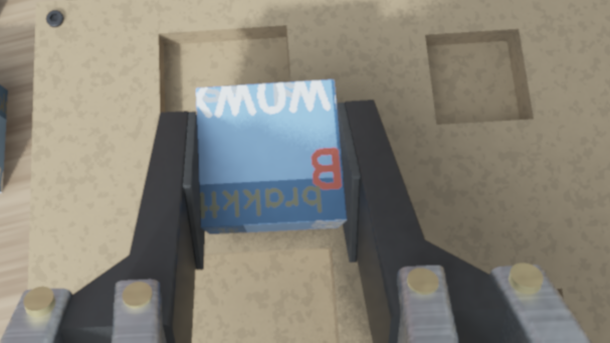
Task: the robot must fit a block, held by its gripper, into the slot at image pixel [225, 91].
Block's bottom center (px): (269, 167)
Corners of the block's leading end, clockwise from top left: (204, 110), (327, 103), (337, 228), (209, 234)
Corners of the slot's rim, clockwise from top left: (158, 33), (286, 25), (296, 153), (160, 160)
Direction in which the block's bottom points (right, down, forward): [0.06, 0.26, 0.96]
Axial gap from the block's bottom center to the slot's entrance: 10 mm
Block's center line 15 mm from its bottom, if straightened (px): (269, 156)
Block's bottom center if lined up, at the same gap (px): (222, 80)
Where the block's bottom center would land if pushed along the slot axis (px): (269, 174)
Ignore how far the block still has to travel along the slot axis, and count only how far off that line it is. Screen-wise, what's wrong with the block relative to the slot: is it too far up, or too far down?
It's too far down on the screen.
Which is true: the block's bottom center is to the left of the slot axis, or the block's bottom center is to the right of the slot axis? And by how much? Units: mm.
11 mm right
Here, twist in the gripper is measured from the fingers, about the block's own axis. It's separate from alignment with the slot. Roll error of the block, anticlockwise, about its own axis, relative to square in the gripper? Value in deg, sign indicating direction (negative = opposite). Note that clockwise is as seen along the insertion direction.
0
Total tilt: 0°
